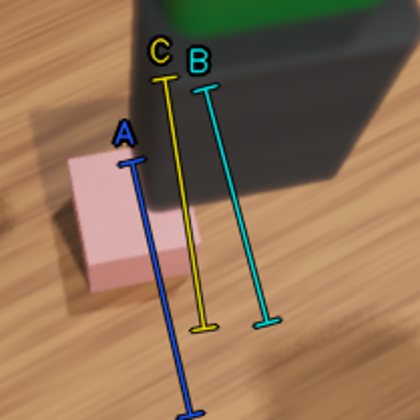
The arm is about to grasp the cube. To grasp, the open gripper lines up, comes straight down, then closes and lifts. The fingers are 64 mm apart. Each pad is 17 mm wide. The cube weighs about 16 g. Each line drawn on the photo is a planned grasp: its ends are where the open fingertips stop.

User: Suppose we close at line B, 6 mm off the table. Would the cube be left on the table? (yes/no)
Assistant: yes
